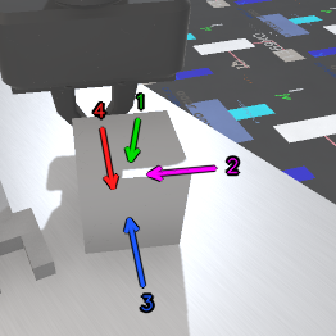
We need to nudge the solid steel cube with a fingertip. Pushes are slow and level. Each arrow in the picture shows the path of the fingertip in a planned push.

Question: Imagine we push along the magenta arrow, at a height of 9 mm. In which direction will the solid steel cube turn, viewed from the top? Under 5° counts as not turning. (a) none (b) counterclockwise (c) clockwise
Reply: b
